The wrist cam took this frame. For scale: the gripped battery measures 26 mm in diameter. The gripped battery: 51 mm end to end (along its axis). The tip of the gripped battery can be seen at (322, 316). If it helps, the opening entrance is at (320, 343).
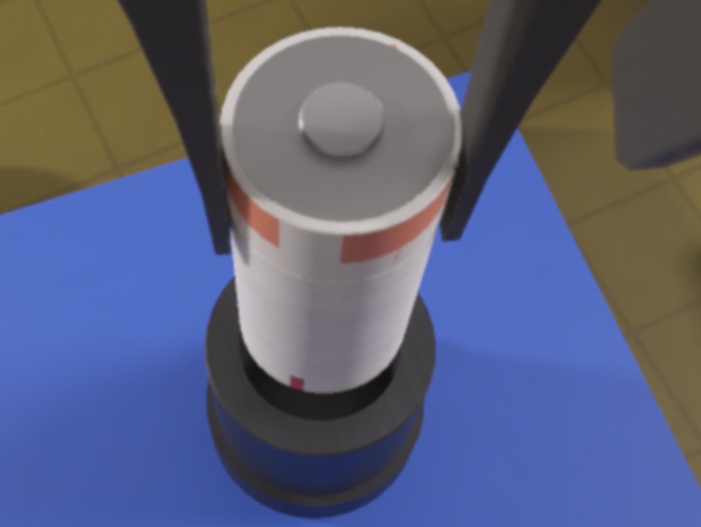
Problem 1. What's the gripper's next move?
It's lined up and straight, so guide it straight in.

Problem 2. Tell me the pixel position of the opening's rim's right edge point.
(401, 350)

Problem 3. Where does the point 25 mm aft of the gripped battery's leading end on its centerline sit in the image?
(330, 238)

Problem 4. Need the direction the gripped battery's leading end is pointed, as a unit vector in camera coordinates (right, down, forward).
[0.02, 0.32, 0.95]

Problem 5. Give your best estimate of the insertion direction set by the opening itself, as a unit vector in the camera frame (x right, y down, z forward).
[0.02, 0.32, 0.95]

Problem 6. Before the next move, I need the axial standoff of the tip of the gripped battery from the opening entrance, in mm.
11.3

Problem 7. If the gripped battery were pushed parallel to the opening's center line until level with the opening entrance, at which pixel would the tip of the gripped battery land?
(320, 343)

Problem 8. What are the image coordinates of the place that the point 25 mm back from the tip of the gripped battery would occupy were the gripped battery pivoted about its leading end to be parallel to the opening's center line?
(329, 238)
